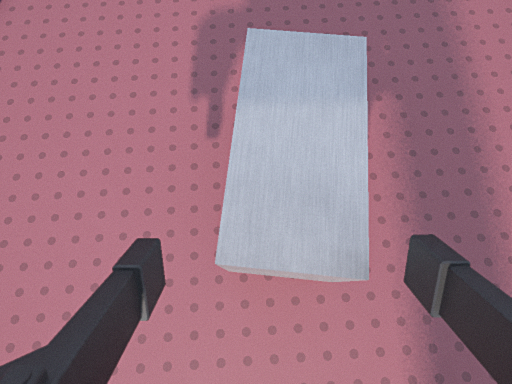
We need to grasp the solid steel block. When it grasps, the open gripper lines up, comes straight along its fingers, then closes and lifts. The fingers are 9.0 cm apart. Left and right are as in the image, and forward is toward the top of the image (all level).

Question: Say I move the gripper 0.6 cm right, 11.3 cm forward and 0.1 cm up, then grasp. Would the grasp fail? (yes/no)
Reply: yes

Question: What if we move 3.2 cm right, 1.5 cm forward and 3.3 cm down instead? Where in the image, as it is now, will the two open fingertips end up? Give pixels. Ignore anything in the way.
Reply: (252, 235) and (435, 233)

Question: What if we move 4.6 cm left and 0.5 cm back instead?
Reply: (36, 275) and (281, 272)
